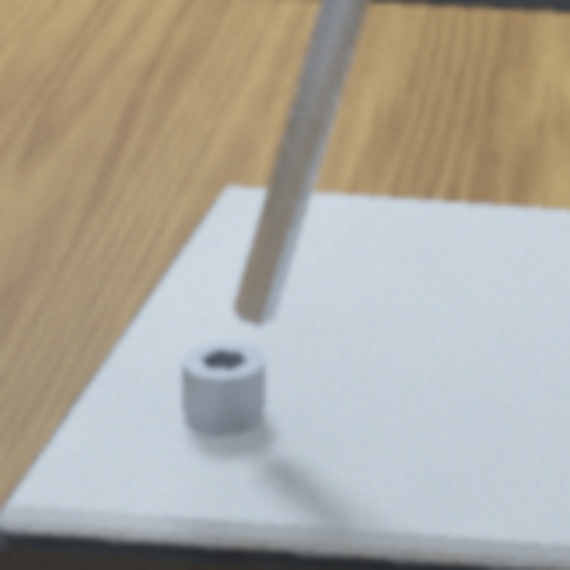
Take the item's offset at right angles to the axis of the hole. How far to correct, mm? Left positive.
2 mm
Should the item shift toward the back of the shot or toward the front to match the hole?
Toward the back
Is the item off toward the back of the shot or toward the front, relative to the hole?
Toward the front
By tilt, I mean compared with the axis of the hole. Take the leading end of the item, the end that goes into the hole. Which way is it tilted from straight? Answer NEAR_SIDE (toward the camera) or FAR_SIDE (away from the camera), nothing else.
FAR_SIDE
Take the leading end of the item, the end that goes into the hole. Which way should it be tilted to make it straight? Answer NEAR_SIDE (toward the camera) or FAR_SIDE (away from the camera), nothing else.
NEAR_SIDE
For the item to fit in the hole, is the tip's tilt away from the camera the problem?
Yes
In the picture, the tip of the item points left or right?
left
